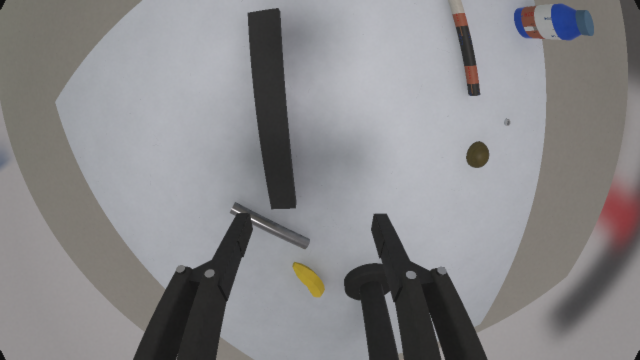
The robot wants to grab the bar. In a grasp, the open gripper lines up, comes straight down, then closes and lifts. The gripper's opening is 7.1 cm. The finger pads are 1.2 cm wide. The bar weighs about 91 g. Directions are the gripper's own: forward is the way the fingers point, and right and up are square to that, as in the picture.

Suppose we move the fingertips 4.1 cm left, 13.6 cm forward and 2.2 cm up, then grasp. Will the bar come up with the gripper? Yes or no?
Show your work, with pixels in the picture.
Open fingertips: (245, 128) and (309, 126)
Their height above the table: 0.7 cm
Way in: clear.
The fingers overlap it by 0.7 cm from their tips.
Width at the pads: 3.1 cm
Once gripped, the pads press on it head-on.
Weight: about 91 g
Center of mass: (272, 116), 1.3 cm horizontally from the middle of where it's gripped
The pads can hold that.
Answer: Yes
